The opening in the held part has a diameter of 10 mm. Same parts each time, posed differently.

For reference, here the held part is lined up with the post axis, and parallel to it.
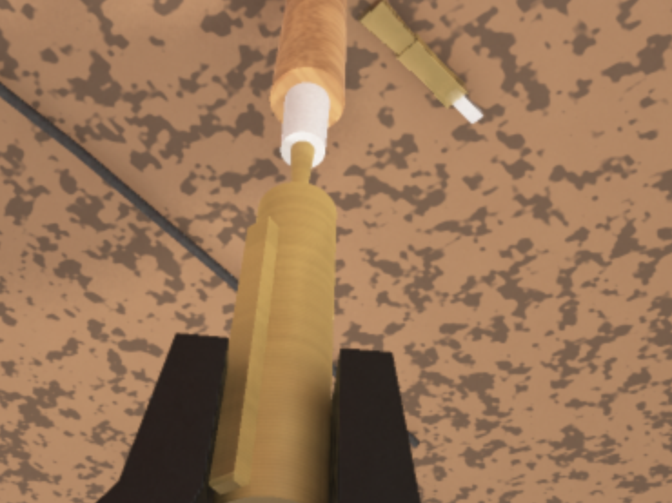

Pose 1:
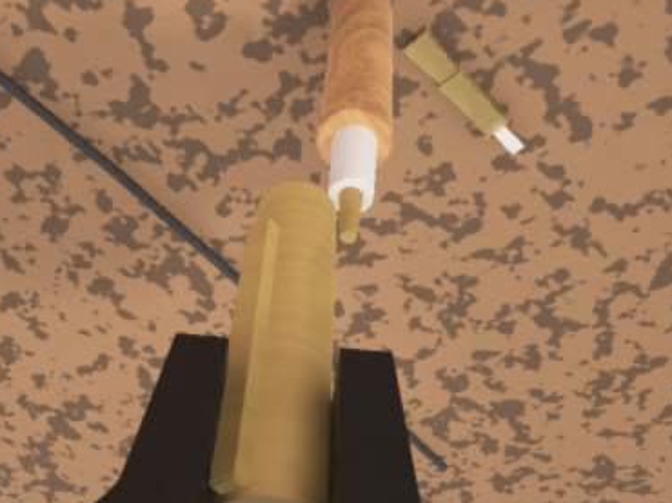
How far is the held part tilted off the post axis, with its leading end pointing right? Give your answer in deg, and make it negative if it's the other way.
-2
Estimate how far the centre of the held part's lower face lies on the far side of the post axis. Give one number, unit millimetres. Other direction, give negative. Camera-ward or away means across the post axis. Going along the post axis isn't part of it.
-4.8
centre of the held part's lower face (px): (297, 212)
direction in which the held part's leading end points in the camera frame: [0.05, -0.63, 0.78]

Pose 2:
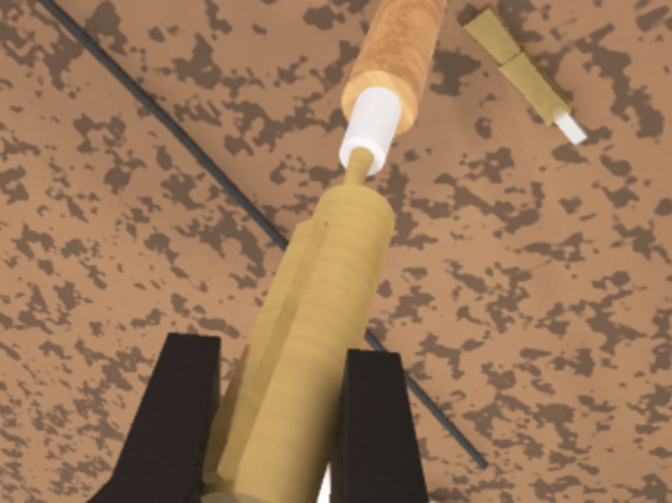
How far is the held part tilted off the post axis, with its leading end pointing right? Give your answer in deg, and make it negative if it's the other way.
+1
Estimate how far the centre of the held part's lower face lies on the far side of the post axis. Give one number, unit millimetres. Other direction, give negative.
+0.1
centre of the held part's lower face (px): (355, 215)
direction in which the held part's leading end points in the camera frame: [0.26, -0.62, 0.74]

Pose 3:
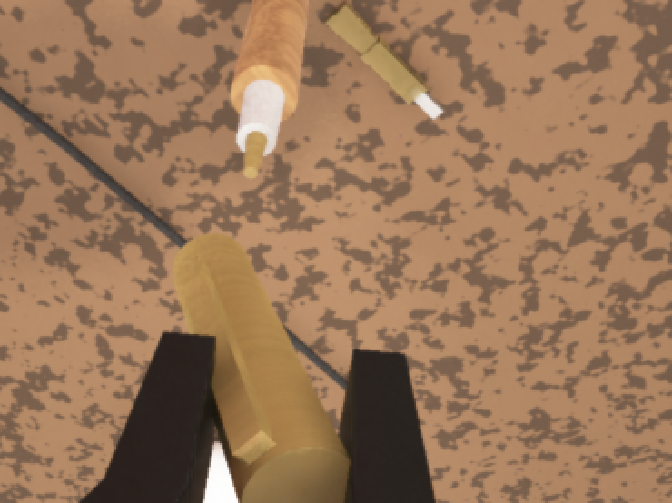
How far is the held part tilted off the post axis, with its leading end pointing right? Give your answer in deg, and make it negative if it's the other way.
-15
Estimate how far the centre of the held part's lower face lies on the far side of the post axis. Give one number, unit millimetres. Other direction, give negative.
+2.5
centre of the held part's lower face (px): (210, 268)
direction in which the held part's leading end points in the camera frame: [-0.28, -0.38, 0.88]

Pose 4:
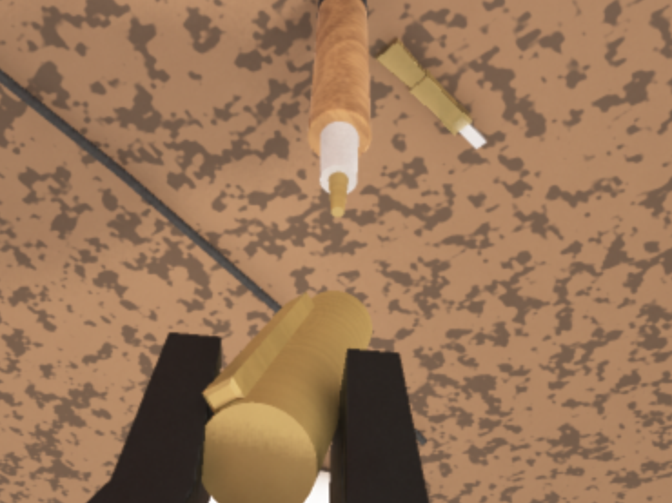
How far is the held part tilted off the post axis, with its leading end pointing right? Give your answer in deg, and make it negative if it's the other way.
+8
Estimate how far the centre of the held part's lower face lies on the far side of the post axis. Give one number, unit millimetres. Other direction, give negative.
-0.2
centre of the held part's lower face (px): (335, 326)
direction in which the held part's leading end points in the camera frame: [0.18, -0.13, 0.97]

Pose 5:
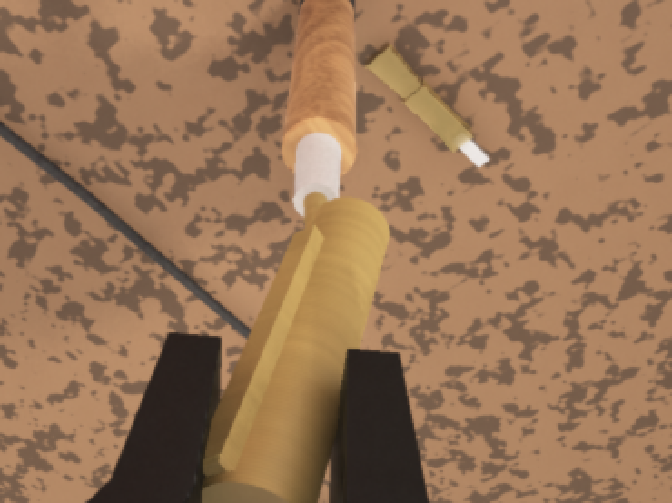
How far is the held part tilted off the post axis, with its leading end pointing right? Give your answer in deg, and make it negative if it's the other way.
+11
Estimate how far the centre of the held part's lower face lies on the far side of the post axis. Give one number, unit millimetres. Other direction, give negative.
-3.6
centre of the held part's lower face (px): (350, 229)
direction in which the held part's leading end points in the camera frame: [0.24, -0.56, 0.79]

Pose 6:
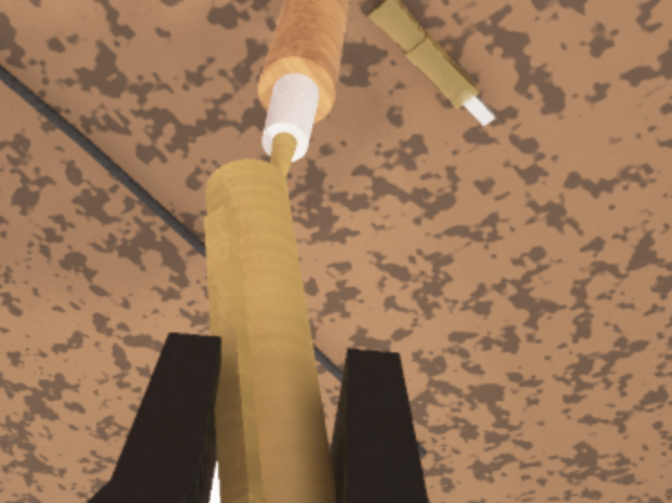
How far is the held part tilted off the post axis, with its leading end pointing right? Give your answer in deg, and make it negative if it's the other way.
-15
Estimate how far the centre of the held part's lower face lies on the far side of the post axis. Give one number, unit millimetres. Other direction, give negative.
-0.1
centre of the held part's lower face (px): (246, 188)
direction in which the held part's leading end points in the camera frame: [-0.13, -0.72, 0.68]
